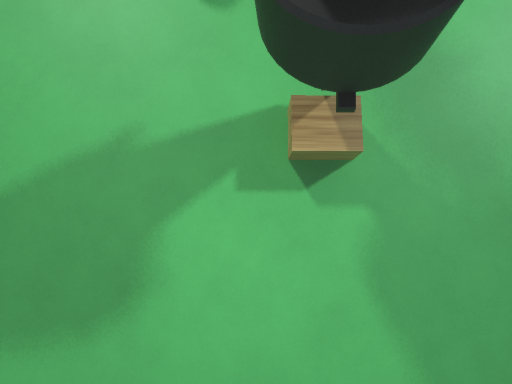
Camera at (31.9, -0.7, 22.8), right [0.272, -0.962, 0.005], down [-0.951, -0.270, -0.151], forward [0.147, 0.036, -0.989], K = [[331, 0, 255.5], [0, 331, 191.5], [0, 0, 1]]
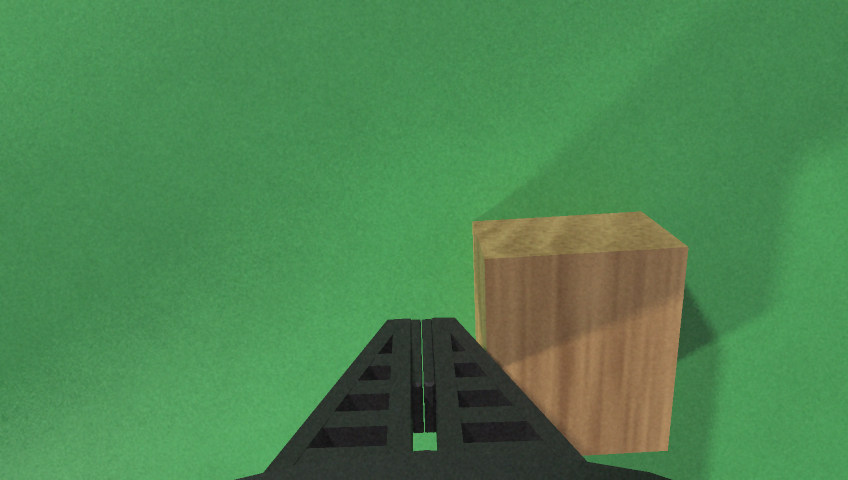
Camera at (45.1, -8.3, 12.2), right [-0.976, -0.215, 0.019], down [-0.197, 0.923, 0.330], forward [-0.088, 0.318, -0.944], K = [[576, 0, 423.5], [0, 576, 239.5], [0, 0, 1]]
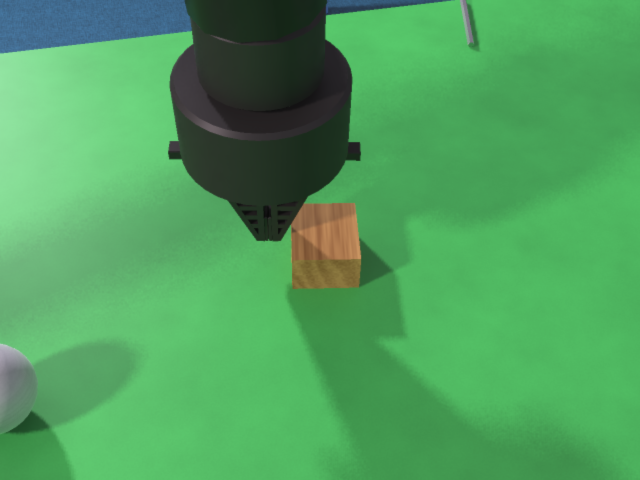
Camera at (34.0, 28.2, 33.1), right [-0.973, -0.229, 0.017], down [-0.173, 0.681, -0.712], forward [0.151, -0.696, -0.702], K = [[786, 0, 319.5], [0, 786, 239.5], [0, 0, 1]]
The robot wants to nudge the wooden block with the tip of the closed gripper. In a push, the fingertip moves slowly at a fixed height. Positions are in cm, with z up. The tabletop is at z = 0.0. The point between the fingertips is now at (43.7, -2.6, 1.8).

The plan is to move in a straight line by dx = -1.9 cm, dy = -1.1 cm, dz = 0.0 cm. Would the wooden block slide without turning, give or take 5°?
No.
